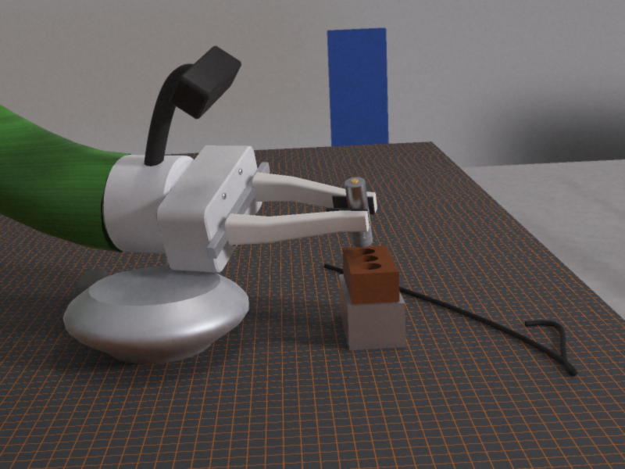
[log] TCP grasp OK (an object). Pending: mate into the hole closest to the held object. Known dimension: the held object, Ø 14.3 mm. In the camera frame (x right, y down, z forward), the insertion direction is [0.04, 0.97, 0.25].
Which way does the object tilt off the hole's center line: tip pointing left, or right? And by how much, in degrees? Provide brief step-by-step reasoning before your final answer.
Tip at (362, 242)
50 mm back along its center line: (354, 181)
If it were straight, that would be at (360, 173)
The difference has a component of 6.0 px left
At about 1.45 px/mm, that's 6.0 / 1.45 = 4.1 mm
Its top leans asin(4.1 / 50) = 5° that way, so its tip points right
Final answer: 5° right

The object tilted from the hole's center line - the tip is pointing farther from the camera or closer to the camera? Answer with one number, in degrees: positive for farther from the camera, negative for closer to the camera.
19

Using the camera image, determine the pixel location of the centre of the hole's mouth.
(364, 251)

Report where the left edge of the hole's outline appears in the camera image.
(353, 251)

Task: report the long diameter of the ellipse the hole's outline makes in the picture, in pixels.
22

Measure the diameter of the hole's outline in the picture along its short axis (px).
6

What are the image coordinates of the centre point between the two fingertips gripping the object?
(371, 211)

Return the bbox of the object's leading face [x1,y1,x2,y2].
[352, 236, 372, 248]

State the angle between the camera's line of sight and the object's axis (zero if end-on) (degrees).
56

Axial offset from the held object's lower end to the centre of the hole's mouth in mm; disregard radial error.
7.5 mm

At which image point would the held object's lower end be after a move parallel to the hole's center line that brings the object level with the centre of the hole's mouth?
(363, 252)
